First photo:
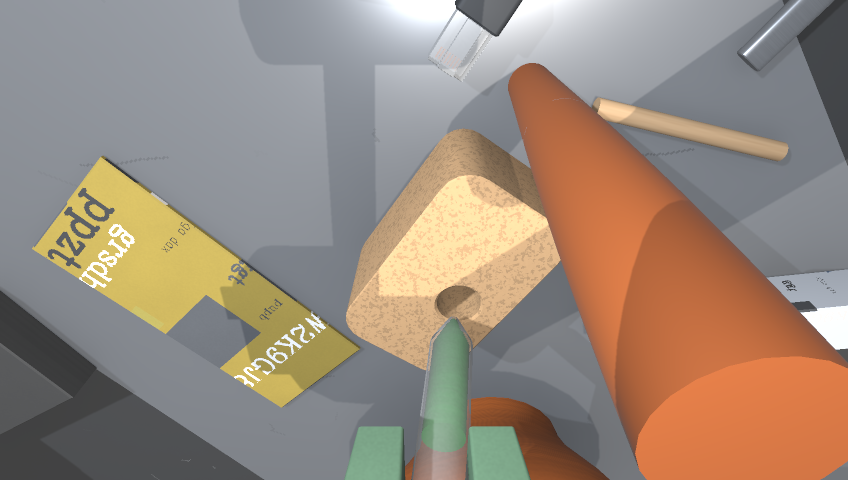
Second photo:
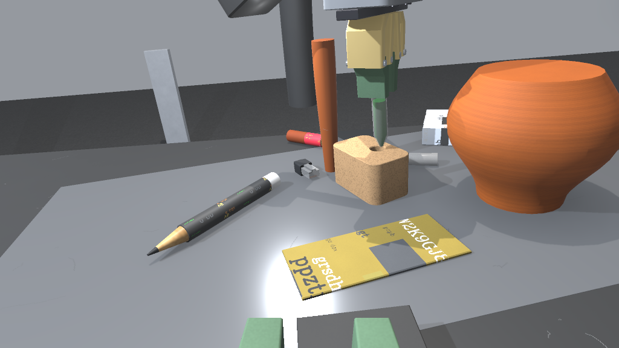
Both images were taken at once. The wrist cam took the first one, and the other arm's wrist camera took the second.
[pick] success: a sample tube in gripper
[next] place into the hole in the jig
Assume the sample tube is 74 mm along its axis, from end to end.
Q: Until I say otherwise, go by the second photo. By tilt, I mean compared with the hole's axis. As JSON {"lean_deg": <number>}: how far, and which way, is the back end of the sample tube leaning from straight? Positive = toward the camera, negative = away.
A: {"lean_deg": 4}

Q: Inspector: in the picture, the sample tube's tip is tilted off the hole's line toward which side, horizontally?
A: Right

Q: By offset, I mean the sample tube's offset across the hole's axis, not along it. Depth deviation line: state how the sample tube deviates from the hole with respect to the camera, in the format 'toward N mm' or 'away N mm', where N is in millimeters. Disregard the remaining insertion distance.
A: toward 3 mm

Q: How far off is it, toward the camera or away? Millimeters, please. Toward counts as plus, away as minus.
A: +3 mm

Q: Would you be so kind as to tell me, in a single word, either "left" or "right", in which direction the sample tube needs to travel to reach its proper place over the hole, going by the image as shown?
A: left

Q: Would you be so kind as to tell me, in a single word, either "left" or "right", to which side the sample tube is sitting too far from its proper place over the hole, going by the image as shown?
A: right
